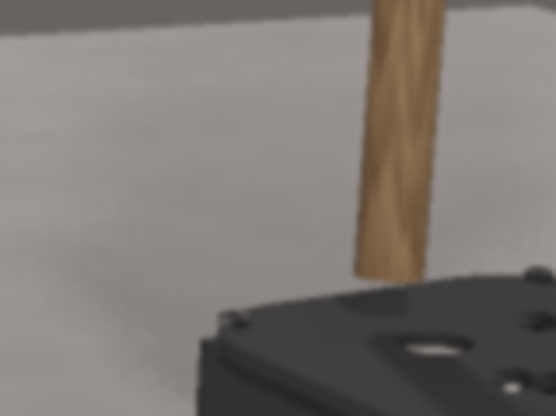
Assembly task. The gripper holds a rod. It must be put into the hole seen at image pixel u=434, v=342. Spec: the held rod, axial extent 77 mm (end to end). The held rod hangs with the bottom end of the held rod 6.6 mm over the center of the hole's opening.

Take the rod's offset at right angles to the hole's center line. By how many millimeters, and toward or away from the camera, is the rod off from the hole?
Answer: 4 mm away from the camera.
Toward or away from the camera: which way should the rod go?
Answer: Toward the camera
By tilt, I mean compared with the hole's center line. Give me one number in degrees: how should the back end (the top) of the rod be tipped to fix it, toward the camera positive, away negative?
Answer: +4.3°
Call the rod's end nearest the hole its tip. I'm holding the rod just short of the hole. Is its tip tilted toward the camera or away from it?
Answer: Toward the camera.
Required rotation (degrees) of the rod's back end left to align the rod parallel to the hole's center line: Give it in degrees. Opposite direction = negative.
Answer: -0.6
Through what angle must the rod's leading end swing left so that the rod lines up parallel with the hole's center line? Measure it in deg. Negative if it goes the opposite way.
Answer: +0.6
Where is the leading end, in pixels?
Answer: [388, 276]
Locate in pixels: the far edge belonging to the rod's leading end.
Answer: [389, 269]
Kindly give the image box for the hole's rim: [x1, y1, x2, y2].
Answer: [395, 331, 474, 353]
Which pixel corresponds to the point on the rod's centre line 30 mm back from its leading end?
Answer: [407, 25]
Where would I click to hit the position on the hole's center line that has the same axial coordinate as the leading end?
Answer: [439, 289]
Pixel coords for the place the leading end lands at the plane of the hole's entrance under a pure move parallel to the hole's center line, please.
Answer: [384, 328]
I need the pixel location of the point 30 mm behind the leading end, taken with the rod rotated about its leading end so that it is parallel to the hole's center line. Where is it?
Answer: [409, 28]
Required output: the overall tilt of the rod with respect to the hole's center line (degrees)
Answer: 4.3 degrees
